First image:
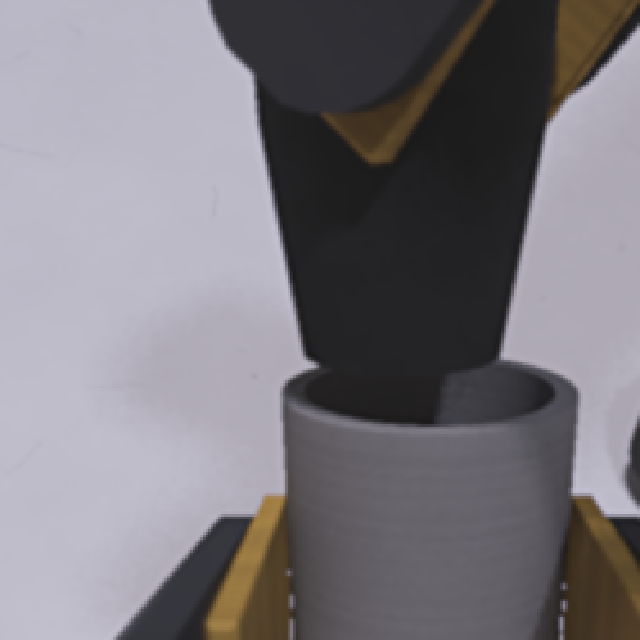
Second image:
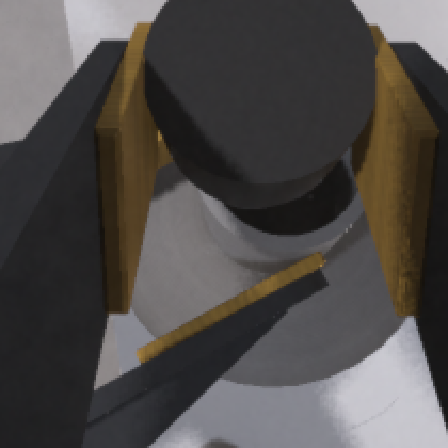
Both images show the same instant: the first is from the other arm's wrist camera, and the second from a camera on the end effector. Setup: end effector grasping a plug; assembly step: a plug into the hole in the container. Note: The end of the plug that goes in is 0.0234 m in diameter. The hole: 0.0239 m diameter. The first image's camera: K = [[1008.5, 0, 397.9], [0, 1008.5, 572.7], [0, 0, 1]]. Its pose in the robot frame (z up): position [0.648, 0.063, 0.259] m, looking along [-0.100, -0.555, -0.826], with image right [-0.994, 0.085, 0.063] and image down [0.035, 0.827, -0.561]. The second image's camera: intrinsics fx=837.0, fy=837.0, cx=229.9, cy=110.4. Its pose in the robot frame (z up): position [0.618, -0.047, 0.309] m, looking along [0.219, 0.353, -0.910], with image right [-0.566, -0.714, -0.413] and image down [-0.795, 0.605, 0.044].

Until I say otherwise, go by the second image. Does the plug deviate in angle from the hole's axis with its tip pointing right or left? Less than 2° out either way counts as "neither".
neither

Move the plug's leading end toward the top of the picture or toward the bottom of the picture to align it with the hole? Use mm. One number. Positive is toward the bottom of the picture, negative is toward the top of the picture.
0.1
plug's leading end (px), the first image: x=401, y=351
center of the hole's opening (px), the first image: x=429, y=388
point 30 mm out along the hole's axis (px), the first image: x=434, y=30
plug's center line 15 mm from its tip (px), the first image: x=402, y=169
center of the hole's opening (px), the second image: x=285, y=157
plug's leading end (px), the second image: x=251, y=149
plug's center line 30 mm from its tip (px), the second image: x=257, y=87
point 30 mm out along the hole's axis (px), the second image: x=301, y=100
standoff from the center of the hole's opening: 4.7 mm
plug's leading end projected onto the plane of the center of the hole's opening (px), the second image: x=250, y=156
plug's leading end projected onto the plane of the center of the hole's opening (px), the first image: x=401, y=402
